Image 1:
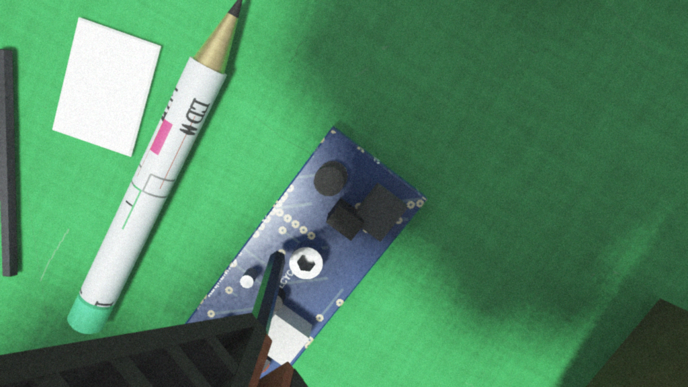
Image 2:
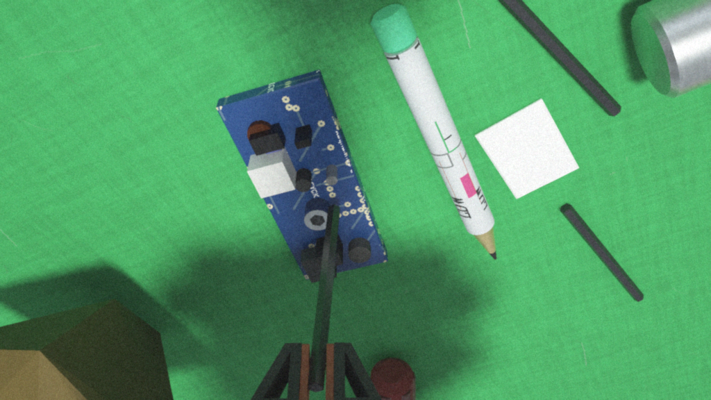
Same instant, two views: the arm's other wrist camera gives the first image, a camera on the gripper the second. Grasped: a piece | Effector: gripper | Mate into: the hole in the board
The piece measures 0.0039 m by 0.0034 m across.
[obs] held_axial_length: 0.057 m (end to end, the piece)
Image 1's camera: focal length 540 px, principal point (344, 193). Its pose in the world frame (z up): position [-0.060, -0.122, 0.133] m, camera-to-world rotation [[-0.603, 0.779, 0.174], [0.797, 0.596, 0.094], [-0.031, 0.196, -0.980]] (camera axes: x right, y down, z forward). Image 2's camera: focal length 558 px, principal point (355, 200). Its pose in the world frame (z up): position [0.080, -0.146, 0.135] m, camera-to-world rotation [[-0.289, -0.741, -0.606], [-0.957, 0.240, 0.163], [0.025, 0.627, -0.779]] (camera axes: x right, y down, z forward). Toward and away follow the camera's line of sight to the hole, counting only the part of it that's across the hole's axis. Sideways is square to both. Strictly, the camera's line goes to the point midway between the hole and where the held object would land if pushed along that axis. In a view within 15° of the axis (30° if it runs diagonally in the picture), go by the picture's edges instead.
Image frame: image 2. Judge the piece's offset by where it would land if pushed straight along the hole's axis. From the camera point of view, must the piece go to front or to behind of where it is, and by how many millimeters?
To behind, 4.8 mm

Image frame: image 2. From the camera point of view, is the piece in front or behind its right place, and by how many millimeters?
In front, 4.8 mm

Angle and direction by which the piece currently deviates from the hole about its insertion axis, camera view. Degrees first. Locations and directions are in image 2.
18° clockwise

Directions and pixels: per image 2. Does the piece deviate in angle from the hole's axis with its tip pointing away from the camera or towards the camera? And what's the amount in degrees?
1 deg towards

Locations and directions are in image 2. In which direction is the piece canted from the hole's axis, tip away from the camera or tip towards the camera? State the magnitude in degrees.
1 deg towards

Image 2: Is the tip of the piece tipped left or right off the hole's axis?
right

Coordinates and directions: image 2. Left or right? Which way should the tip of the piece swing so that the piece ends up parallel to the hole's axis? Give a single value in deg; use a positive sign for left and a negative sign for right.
4
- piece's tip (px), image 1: (277, 257)
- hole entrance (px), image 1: (306, 263)
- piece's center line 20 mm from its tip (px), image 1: (268, 293)
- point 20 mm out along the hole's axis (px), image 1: (296, 295)
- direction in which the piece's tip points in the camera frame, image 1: [-0.02, -0.24, 0.97]
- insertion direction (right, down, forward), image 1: [0.03, -0.20, 0.98]
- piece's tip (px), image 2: (334, 208)
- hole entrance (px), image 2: (317, 220)
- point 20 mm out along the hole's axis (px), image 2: (315, 270)
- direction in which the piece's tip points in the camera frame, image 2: [0.04, -0.64, 0.77]
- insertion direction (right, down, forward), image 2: [-0.02, -0.63, 0.78]
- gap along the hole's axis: 0.3 mm
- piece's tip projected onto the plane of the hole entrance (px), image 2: (334, 208)
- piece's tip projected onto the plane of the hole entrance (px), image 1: (277, 257)

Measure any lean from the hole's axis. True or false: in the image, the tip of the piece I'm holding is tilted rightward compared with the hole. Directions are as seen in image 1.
False

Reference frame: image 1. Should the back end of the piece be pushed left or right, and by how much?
Left, 4°

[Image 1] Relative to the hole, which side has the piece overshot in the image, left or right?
Left
